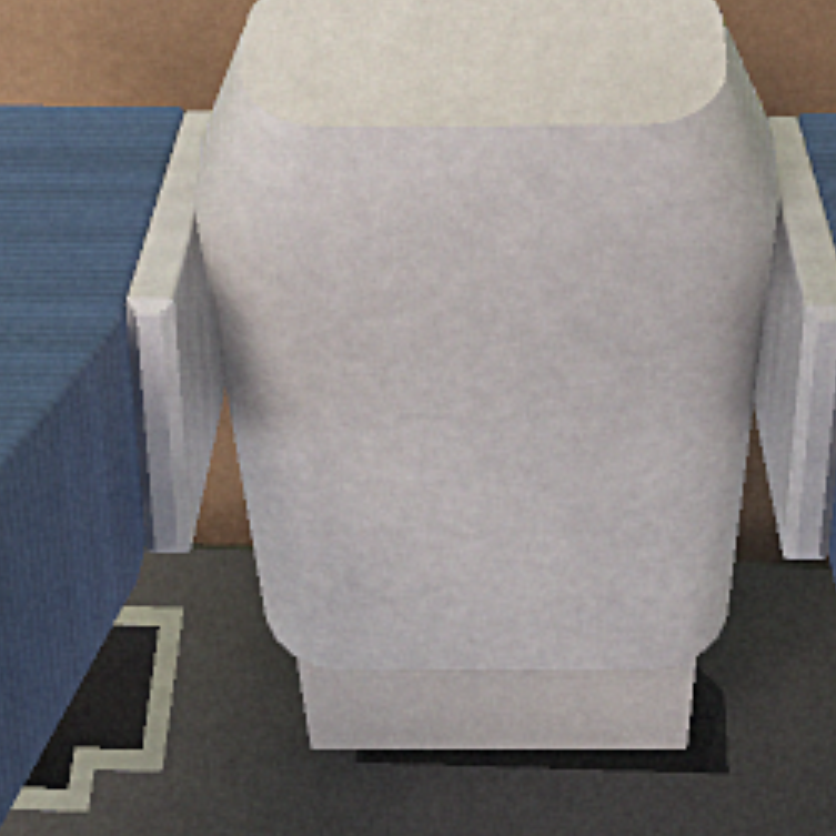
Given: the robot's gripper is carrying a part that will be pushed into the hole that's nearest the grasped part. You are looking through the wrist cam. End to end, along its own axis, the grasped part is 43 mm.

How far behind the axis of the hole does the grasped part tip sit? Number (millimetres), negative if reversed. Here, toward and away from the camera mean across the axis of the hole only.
-0.4
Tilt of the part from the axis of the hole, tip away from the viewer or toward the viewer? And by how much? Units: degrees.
toward, 1°
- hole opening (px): (542, 699)
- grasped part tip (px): (499, 685)
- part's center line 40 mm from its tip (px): (485, 108)
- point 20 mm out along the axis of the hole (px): (564, 471)
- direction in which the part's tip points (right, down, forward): [0.02, 0.67, 0.75]
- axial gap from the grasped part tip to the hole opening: 1.8 mm
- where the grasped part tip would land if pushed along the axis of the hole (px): (497, 703)
